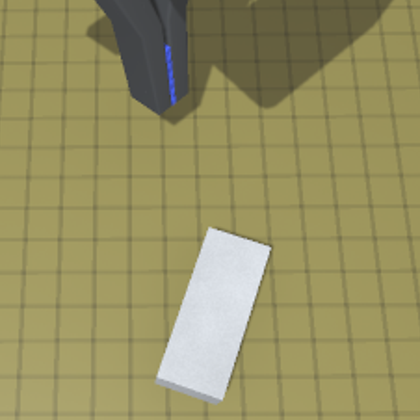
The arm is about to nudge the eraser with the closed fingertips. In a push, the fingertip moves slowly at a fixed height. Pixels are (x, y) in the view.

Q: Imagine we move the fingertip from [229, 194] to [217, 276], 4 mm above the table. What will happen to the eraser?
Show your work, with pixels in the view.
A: In the view, it goes mostly down.
The center of mass is at [212, 315].
The push's line passes through the center of mass.
Pushing down, through the center of mass, slides it with almost no turn.
Answer: It slides along with almost no turn.
